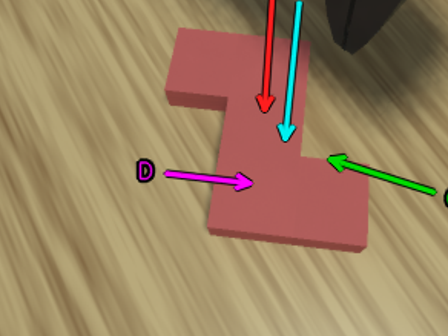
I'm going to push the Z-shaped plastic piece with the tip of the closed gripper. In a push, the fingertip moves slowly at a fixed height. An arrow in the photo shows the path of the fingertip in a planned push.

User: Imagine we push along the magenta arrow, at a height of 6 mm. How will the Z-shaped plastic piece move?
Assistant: It slides, and turns counterclockwise by about 20° (seen from above).

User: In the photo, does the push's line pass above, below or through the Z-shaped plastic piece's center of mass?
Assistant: Below it

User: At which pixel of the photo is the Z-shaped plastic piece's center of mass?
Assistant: (263, 132)

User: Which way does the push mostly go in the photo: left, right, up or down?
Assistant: right

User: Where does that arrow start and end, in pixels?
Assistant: From (166, 173) to (249, 183)
